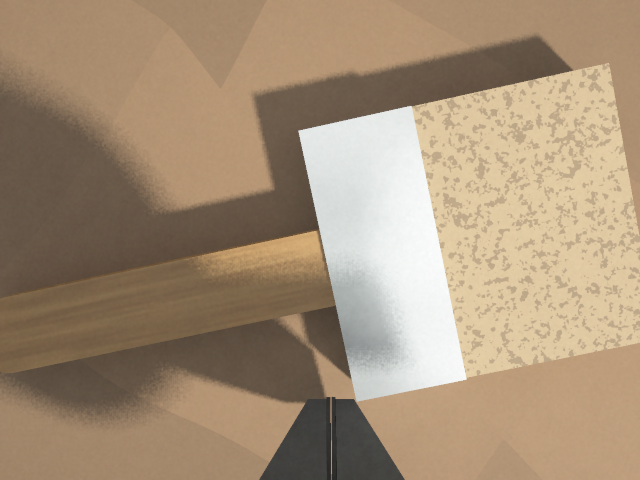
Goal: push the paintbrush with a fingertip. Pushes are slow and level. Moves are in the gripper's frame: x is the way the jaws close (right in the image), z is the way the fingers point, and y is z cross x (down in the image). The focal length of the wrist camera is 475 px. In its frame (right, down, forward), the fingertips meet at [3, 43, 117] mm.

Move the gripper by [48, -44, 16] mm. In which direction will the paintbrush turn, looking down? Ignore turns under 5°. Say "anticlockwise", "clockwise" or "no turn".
anticlockwise

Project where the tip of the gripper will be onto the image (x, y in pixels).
[530, 222]

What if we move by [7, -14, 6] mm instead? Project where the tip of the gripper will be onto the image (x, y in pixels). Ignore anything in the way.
[360, 351]

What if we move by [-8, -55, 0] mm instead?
[288, 200]
